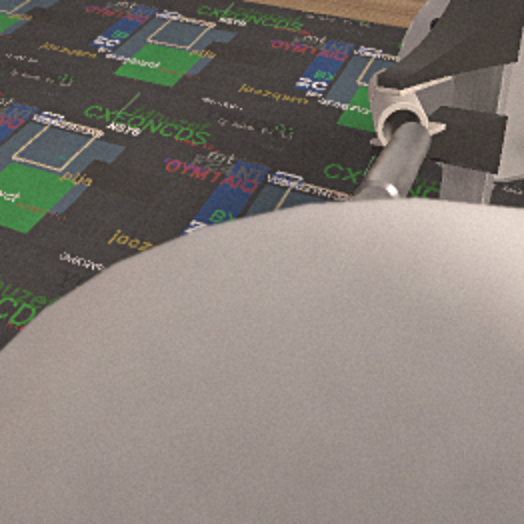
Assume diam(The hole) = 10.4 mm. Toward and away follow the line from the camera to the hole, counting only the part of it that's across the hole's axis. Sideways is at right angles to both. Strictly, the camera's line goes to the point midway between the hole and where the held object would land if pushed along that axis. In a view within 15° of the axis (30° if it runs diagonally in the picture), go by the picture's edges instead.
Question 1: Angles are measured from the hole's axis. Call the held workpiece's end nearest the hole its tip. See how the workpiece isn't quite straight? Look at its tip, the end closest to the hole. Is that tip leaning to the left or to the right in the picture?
Right
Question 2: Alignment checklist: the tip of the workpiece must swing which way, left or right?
left
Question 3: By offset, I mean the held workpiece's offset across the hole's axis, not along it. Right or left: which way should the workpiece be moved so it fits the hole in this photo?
left
